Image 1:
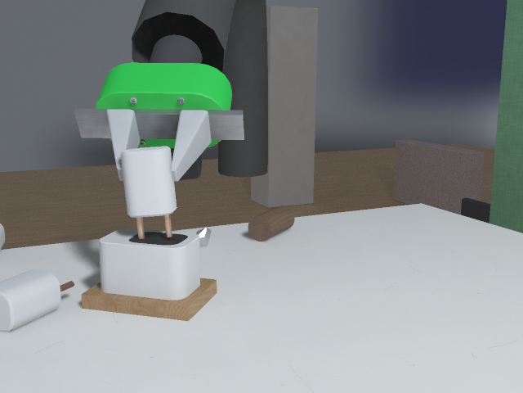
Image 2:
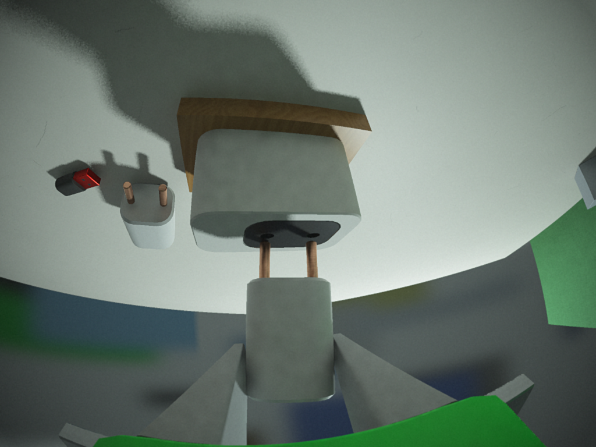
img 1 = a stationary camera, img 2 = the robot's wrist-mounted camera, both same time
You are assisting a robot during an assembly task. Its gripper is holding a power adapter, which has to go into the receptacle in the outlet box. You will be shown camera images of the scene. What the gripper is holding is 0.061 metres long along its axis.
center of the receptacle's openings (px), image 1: (158, 238)
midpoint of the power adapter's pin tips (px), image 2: (288, 242)
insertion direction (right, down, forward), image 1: [-0.01, 0.98, 0.20]
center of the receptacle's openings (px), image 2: (290, 235)
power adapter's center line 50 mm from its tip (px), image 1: (147, 165)
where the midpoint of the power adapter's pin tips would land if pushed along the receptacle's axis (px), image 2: (287, 239)
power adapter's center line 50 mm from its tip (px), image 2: (290, 367)

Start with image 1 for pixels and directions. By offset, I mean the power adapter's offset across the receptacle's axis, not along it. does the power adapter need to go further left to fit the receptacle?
no

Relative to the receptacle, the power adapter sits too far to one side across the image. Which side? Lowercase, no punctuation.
left

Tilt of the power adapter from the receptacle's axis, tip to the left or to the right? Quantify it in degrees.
right, 5°

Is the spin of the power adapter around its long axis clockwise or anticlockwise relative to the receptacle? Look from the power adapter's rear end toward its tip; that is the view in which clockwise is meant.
anticlockwise
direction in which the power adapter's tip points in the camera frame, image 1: [0.08, 0.98, 0.17]
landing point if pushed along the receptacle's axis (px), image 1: (155, 239)
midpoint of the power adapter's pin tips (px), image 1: (155, 238)

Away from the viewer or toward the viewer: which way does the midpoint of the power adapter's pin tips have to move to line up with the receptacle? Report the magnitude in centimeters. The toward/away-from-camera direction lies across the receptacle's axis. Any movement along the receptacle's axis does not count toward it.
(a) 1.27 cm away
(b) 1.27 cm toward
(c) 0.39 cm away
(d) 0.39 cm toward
c

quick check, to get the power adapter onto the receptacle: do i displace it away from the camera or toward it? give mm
away from the camera, 3.9 mm

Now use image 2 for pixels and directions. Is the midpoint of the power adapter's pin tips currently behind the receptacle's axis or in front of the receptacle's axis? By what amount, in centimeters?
behind, 0.41 cm

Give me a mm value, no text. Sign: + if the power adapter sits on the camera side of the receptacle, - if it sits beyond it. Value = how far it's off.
-4.1
